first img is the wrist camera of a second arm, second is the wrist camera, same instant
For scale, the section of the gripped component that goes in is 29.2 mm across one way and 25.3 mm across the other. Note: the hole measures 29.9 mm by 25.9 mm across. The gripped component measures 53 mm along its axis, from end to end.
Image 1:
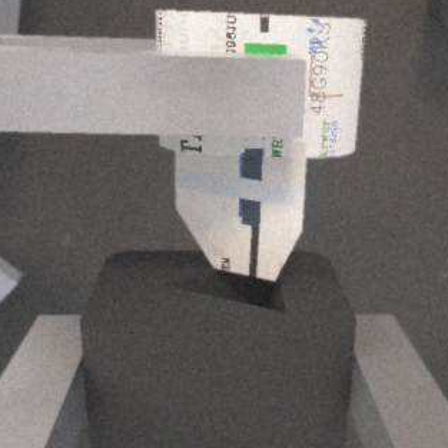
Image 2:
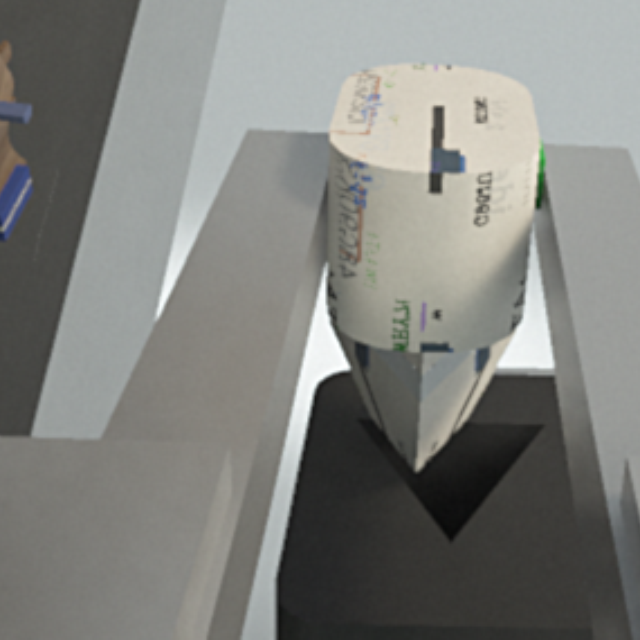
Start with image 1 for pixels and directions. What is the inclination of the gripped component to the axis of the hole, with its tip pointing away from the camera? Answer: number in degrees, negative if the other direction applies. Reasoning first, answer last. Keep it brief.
If it were straight, the gripped component would be seen about 69° from end-on
It's seen about 69° from end-on
Its tail end leans 69 - 69 = 0°
Final answer: 0
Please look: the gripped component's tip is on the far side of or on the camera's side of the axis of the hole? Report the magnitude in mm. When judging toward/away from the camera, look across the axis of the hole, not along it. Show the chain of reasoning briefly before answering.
Image 1: tip at [252, 268], hole at [240, 284]
Image 2: tip at [418, 434], hole at [451, 458]
Let g be the gap along the axis, d the offset away from image 1's camera, and s the offset to the right in image 1
s ≈ 2.7 mm
In image 1 it looks 3.7 mm out along the axis: 0.93 g + 0.37 d = 3.7
In image 2 it looks -5.3 mm across the axis (right is positive): -1.0 d + 0.01 s = -5.3
Solving: g = 1.9 mm, d = 5.3 mm
Final answer: 5.3 mm to the far side
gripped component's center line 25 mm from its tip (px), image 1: [256, 156]
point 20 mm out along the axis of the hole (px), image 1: [241, 194]
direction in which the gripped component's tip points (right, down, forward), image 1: [-0.04, 0.92, 0.38]
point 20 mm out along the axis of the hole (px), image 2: [459, 345]
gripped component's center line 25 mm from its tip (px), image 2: [426, 290]
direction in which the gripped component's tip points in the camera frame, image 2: [-0.08, 0.94, 0.34]
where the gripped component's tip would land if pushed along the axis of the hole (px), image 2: [417, 444]
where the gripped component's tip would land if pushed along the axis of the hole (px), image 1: [252, 276]
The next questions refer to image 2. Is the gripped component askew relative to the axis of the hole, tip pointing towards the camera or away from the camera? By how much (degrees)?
1 degree towards
